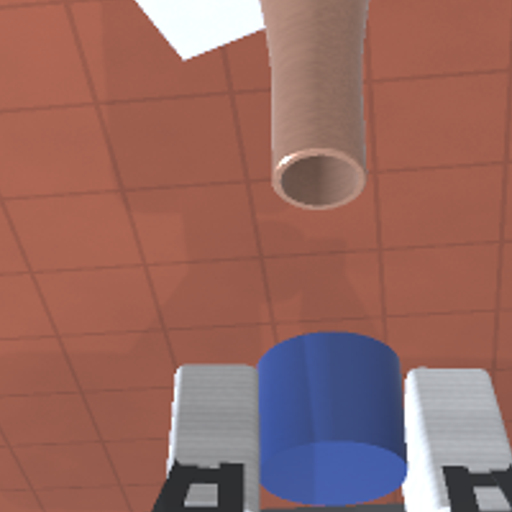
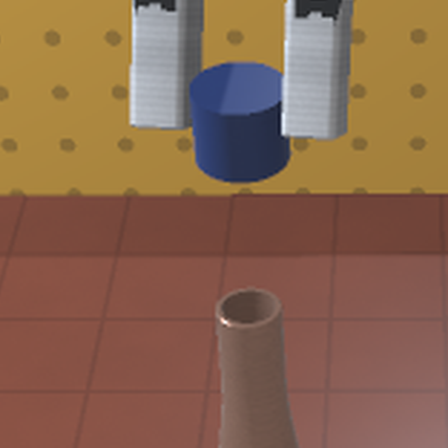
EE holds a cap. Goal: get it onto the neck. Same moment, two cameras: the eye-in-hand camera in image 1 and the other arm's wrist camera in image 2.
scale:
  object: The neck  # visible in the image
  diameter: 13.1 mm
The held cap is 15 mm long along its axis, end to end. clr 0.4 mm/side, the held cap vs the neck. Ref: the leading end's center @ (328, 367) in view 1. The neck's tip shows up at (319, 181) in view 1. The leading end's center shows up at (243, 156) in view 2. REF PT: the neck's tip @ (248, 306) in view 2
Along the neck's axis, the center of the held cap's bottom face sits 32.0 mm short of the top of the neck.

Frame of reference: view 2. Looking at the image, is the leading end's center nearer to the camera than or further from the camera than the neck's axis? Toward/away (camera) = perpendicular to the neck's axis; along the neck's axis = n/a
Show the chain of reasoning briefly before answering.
View 2: leading end at (243, 156), neck at (248, 306)
View 1: leading end at (328, 367), neck at (319, 181)
Let g be the gap along the axis, d the offset away from view 2's camera, and s the offset to the right in view 2
s ≈ 0.9 mm
In view 2 it looks 27.4 mm out along the axis: 0.81 g + 0.59 d = 27.4
In view 1 it looks 22.8 mm out along the axis: 0.77 g - 0.64 d - 0.1 s = 22.8
Solving: g = 31.9 mm, d = 2.6 mm
So: Further
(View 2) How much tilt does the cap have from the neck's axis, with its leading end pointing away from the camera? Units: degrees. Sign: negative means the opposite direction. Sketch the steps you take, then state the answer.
If it were straight, the cap would be seen about 59° from end-on
It's seen about 56° from end-on
Its rear end leans 59 - 56 = 3° nearer to the camera, so its leading end points further from the camera
So: 3
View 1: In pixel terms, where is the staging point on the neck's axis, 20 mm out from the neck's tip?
(322, 299)
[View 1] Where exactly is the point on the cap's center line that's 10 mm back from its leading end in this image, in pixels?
(331, 439)
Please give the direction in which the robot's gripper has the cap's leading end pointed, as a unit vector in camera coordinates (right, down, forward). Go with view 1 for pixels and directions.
[0.01, -0.86, 0.52]
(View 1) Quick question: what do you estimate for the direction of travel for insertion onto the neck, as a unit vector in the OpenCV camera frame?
[0.02, -0.83, 0.56]
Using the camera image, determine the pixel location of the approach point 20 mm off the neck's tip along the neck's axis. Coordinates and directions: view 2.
(242, 219)
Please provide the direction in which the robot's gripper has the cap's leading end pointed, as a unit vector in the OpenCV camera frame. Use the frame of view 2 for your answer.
[0.01, 0.73, 0.68]
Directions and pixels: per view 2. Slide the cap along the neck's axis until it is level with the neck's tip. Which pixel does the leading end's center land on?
(252, 299)
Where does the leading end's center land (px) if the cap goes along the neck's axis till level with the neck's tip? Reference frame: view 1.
(322, 168)
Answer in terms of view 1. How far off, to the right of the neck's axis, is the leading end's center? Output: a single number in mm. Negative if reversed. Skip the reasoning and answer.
0.5
